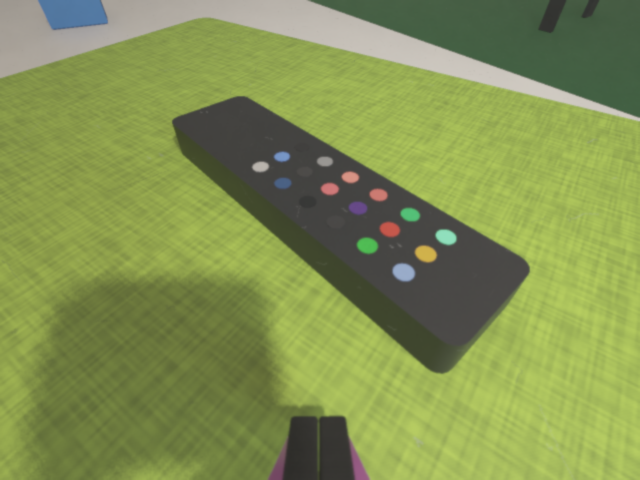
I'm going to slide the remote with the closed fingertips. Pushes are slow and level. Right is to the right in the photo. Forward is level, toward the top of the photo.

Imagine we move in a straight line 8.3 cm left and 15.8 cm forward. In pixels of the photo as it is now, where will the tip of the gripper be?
(170, 122)

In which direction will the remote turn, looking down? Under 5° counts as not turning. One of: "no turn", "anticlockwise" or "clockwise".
no turn

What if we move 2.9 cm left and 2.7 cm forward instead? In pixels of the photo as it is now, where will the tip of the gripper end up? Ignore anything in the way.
(223, 337)

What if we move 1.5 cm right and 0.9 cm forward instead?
(374, 398)
